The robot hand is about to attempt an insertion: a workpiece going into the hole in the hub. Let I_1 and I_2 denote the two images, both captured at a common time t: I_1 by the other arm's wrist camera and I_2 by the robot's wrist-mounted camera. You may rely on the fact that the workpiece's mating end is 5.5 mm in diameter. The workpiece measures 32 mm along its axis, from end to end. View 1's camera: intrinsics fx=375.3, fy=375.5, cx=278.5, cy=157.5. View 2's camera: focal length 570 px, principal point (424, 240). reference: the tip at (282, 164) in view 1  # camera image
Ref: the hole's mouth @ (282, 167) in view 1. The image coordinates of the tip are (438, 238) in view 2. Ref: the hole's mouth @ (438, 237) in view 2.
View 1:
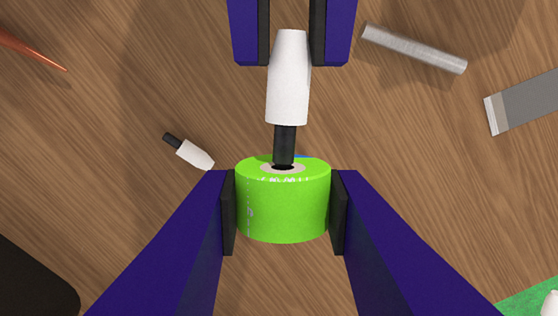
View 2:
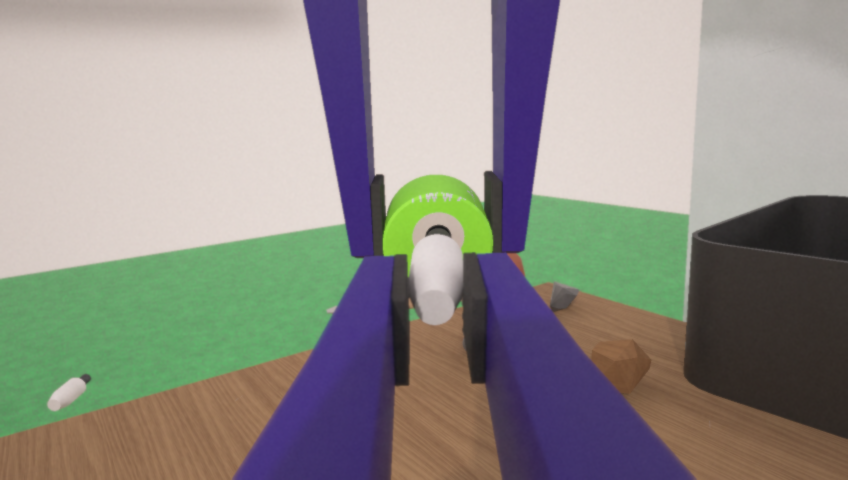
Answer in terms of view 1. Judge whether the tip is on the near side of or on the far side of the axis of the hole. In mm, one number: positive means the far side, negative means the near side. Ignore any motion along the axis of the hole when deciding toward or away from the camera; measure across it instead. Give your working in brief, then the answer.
View 1: tip at (282, 164), hole at (282, 167)
View 2: tip at (438, 238), hole at (438, 237)
Let g be the gap along the axis, d the offset away from view 1's camera, and s the offset to the right in view 1
s ≈ 0.0 mm
In view 1 it looks 0.7 mm out along the axis: 0.96 g + 0.28 d = 0.7
In view 2 it looks 0.4 mm out along the axis: 0.36 g + 0.93 d - 0.11 s = 0.4
Solving: g = 0.7 mm, d = 0.2 mm
So: 0.2
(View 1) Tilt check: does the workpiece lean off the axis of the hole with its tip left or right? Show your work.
Tip at (282, 164)
30 mm back along its center line: (291, 41)
If it were straight, that would be at (283, 41)
The difference has a component of 7.8 px right
At about 4.28 px/mm, that's 7.8 / 4.28 = 1.8 mm
Its tail end leans asin(1.8 / 30) = 3° that way, so its tip points left
So: left
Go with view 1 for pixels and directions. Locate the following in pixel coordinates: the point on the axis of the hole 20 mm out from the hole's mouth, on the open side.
(283, 87)
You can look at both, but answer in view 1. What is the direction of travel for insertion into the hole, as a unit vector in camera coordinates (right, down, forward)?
[-0.01, 0.97, 0.25]
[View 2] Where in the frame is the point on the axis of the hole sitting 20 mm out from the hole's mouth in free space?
(442, 274)
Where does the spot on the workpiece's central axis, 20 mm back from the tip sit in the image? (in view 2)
(436, 276)
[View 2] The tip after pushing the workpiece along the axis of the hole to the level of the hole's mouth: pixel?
(438, 237)
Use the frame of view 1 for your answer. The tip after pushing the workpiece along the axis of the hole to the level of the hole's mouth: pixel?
(282, 167)
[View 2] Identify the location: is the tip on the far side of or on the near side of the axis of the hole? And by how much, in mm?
far side, 0.1 mm
